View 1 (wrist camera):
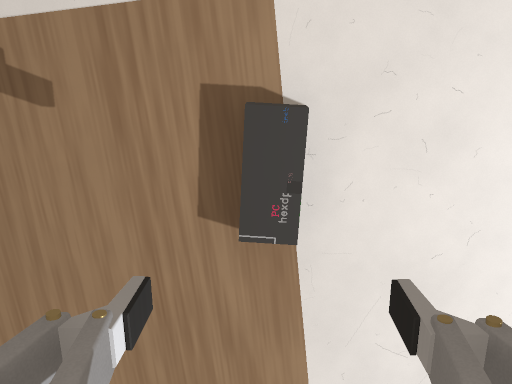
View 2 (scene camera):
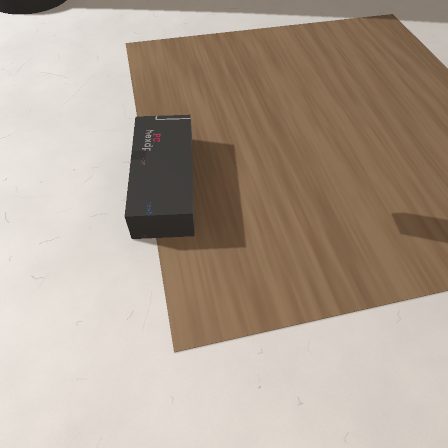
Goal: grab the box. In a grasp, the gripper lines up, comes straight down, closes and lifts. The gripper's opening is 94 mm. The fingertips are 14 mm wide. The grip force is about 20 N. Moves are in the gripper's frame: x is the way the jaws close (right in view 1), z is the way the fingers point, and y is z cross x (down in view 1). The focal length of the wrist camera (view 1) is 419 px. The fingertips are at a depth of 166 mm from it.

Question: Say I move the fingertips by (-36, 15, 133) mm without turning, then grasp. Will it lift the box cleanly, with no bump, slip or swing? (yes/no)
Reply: no

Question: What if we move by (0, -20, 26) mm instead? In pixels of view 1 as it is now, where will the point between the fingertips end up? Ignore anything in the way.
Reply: (270, 224)

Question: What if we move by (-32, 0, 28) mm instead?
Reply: (201, 263)

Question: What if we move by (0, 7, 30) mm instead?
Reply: (269, 276)

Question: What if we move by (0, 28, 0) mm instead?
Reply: (269, 354)

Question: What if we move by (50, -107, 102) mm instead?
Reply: (360, 30)

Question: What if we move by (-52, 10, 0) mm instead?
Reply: (141, 314)

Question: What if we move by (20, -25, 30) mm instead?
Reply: (314, 210)

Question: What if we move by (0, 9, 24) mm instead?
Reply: (269, 285)
